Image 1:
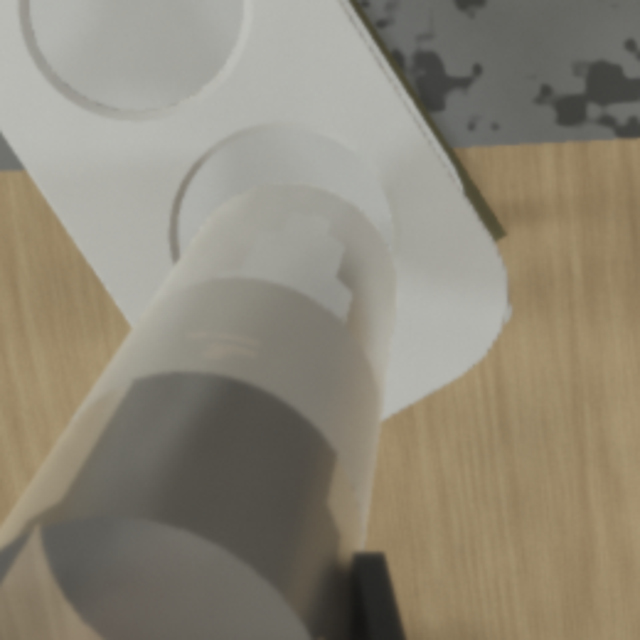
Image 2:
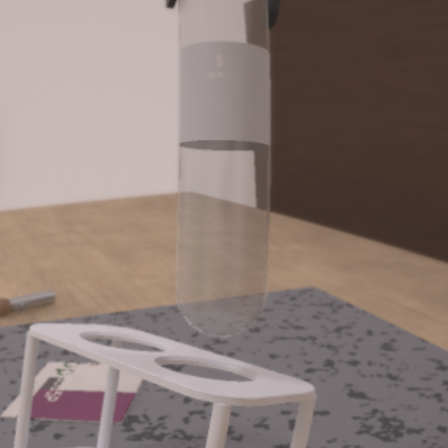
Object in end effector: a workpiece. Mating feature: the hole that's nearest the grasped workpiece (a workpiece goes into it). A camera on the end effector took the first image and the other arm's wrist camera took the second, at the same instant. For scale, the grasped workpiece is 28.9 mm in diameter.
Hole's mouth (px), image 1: (284, 235)
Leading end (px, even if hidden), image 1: (299, 261)
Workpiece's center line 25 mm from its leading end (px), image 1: (279, 312)
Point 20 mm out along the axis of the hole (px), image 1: (285, 271)
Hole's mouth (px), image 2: (207, 367)
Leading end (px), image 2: (219, 335)
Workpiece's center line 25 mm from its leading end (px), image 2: (222, 256)
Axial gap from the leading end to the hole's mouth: 10.9 mm
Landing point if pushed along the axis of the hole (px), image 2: (214, 369)
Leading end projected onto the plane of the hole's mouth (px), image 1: (298, 241)

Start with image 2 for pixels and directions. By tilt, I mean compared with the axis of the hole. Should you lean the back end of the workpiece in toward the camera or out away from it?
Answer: away

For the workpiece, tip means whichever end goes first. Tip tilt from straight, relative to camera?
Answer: 2° away from the camera.

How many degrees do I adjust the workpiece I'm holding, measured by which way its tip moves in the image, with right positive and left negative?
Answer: -6°

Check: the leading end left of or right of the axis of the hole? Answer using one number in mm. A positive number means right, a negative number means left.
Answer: 2.3

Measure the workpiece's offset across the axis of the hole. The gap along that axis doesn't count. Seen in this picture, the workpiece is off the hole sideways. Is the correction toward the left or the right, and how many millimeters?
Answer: Toward the left, 2.3 mm

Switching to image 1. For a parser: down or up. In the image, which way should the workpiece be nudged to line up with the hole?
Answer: up

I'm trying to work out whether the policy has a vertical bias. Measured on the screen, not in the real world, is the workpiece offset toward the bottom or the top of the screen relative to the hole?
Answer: Bottom

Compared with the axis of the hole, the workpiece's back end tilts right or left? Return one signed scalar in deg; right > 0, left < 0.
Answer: -7
